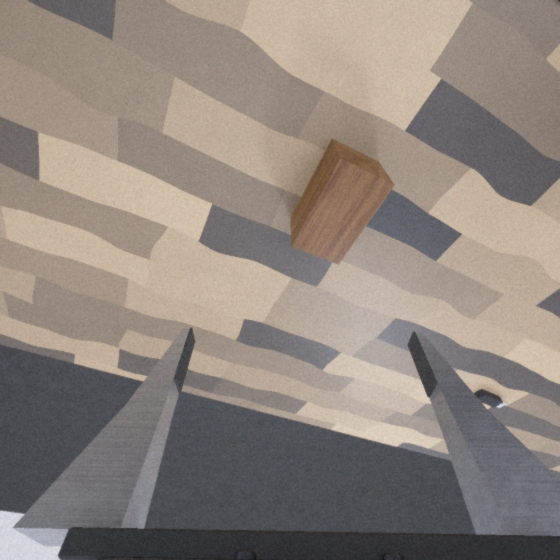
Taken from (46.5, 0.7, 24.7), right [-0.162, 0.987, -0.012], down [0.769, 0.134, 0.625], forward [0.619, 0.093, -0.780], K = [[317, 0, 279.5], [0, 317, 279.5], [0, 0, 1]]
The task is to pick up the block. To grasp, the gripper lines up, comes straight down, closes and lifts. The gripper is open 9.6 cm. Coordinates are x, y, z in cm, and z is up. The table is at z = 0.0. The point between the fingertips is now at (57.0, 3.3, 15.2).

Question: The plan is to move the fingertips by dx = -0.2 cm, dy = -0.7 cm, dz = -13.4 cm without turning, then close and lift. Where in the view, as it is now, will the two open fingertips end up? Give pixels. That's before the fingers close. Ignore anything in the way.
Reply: (223, 199) and (348, 201)

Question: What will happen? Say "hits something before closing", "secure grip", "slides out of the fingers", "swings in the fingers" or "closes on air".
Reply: hits something before closing
